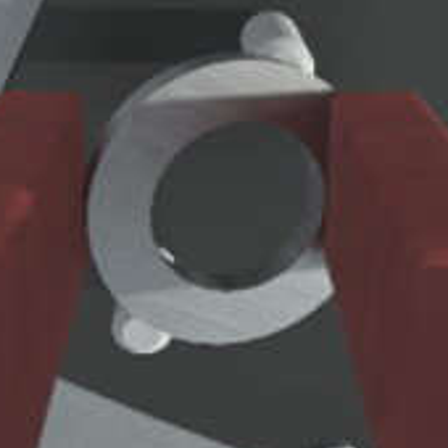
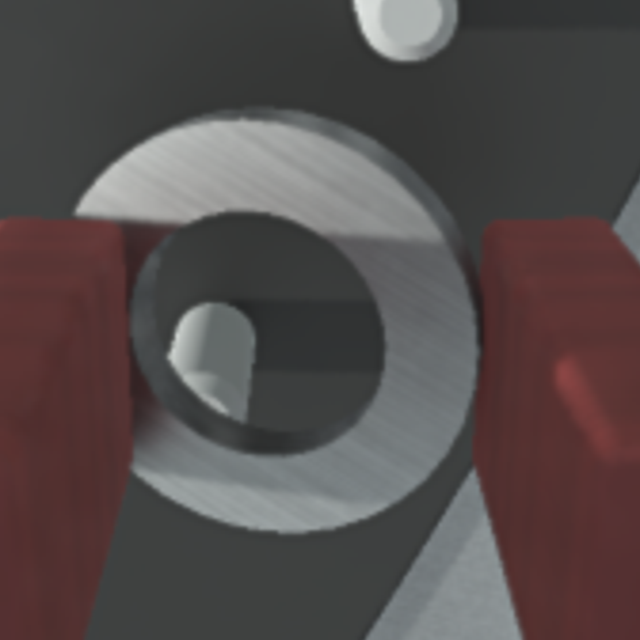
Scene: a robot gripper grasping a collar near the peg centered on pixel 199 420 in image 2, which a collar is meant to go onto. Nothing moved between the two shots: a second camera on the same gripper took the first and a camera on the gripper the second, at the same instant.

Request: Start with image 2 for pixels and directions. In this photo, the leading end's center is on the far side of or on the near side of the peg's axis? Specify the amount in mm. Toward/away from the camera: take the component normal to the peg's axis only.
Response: near side, 11.9 mm
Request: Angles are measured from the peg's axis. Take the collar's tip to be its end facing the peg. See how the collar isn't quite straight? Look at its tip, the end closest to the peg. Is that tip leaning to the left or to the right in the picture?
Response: Right
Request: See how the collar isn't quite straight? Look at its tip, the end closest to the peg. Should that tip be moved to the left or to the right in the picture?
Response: Left
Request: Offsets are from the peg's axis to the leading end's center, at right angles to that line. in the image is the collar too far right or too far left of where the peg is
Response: too far right
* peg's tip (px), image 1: (282, 73)
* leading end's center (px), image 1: (227, 195)
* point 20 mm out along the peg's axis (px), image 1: (303, 131)
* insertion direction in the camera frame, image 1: [-0.01, -0.19, 0.98]
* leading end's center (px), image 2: (272, 316)
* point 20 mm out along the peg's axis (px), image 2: (173, 549)
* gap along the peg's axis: 6.6 mm
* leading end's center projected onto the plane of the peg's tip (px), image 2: (275, 286)
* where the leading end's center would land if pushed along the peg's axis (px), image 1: (225, 172)
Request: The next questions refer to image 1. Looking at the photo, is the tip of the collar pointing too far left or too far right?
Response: It's pointing too far left.
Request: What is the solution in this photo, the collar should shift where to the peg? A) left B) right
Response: B
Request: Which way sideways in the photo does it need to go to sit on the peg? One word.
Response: right
